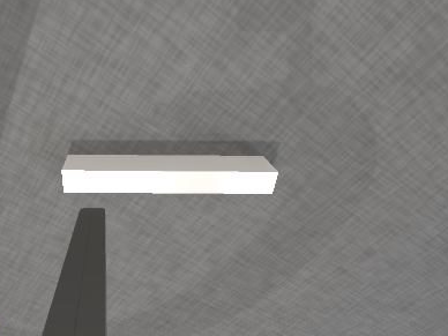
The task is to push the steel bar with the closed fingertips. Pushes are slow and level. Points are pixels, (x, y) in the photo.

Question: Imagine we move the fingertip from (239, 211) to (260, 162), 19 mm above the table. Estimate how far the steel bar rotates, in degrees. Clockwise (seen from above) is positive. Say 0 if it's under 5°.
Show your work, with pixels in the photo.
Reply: In the photo, it goes mostly up.
The center of mass is at (166, 173).
The push's line passes right of the center of mass.
Pushing up, right of the center of mass, turns it counterclockwise.
Answer: -13
